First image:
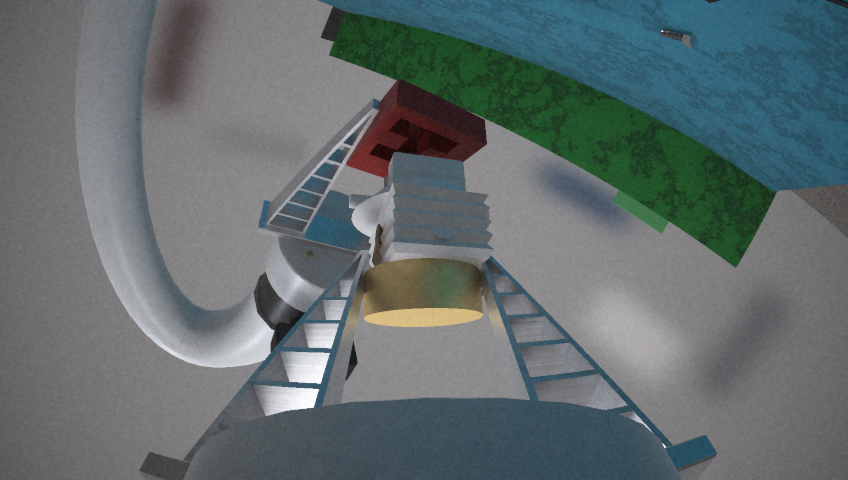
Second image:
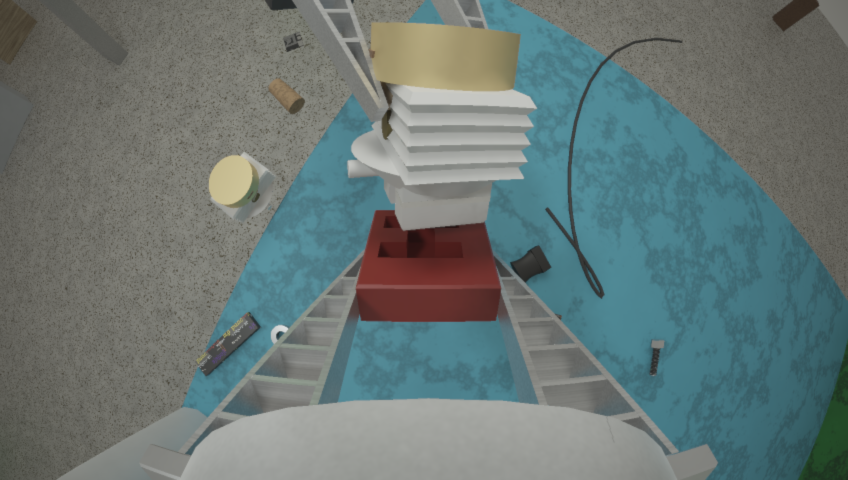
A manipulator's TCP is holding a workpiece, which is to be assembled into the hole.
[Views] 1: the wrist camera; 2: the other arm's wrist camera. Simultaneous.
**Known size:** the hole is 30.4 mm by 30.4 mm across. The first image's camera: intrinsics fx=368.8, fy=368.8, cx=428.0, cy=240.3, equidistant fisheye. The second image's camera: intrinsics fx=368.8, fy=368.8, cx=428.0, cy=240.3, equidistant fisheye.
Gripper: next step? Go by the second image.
Swing the workpiece's tail end 3.7 degrees left, pivoting on its leading end. Twist it 16.7 degrees clockwise, as seen from its tail end. Move the workpiece 4.2 mm left. Then guide it straight in.

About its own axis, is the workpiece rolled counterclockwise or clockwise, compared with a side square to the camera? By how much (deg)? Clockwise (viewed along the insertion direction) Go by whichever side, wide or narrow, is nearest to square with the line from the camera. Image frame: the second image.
counterclockwise, 19.2 degrees

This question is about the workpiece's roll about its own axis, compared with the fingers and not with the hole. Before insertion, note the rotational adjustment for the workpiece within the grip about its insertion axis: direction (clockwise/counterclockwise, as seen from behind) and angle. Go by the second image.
Counterclockwise, 16.2°

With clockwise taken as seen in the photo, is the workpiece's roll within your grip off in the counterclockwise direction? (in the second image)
No
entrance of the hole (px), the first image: x=412, y=148
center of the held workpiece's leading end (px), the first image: x=419, y=173
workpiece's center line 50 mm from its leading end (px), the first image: x=422, y=283
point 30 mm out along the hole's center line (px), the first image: x=409, y=205
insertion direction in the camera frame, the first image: [0.02, -0.92, 0.39]
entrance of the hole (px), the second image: x=420, y=234
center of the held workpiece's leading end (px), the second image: x=431, y=206
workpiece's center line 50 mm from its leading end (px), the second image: x=442, y=69
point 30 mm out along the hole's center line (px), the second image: x=420, y=161
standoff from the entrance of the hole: 12.4 mm
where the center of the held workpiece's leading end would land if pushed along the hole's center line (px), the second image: x=431, y=234
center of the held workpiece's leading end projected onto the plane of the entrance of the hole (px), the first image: x=420, y=151

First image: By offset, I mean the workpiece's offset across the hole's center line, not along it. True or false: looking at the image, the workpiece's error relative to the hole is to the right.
True
